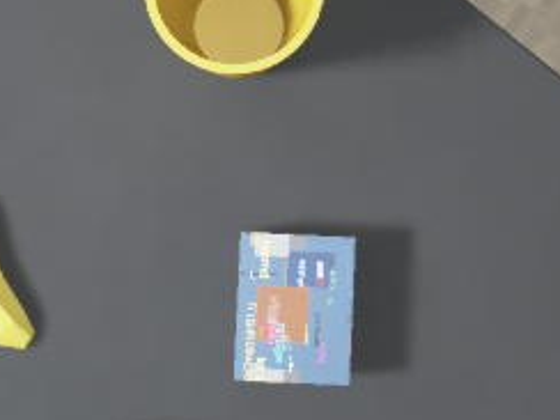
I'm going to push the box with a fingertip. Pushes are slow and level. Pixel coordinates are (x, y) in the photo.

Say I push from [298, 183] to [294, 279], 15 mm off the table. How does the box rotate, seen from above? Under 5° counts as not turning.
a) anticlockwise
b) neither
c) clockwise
b
